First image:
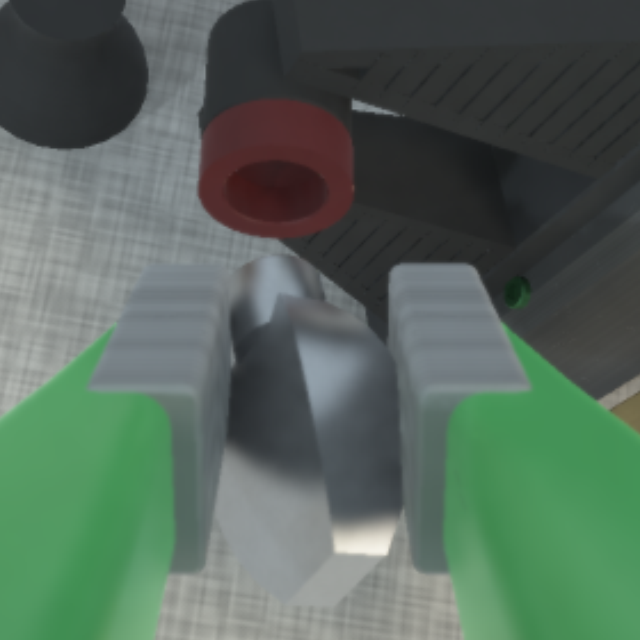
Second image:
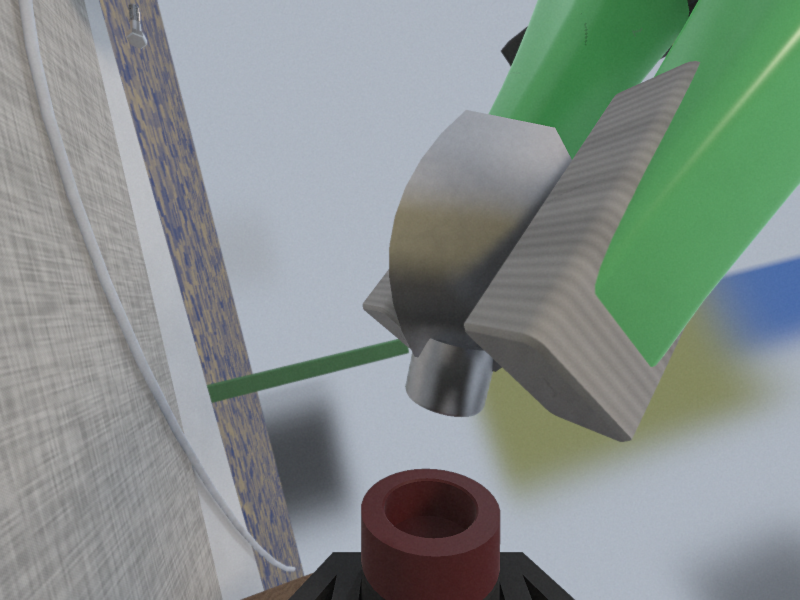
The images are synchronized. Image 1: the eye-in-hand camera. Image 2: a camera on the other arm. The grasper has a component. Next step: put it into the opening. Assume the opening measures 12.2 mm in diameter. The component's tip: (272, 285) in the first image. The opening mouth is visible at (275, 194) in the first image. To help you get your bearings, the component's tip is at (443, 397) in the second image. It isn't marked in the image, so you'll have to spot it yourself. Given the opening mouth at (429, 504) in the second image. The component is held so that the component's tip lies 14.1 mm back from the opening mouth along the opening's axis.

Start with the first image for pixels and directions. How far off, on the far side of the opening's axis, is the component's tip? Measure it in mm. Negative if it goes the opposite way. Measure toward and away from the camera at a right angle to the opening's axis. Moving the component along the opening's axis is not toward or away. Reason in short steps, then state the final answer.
The first image: tip at (272, 285), opening at (275, 194)
The second image: tip at (443, 397), opening at (429, 504)
Let g be the gap along the axis, d the offset away from the first image's camera, and s the offset to the right in the first image
s ≈ -0.2 mm
In the first image it looks 10.0 mm out along the axis: 0.8 g + 0.6 d = 10.0
In the second image it looks 12.6 mm out along the axis: 0.84 g - 0.27 d - 0.47 s = 12.6
Solving: g = 14.2 mm, d = -2.2 mm
=> -2.2
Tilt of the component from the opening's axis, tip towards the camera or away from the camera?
away
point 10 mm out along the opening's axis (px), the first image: (274, 265)
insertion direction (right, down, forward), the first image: [0.00, -0.83, 0.56]
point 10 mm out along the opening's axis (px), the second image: (430, 431)
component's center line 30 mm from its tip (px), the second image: (495, 166)
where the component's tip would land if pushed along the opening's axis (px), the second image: (443, 499)
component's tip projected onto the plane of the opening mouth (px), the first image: (274, 182)
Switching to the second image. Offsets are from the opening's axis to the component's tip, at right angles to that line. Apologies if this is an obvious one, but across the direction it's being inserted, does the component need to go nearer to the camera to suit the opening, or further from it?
nearer
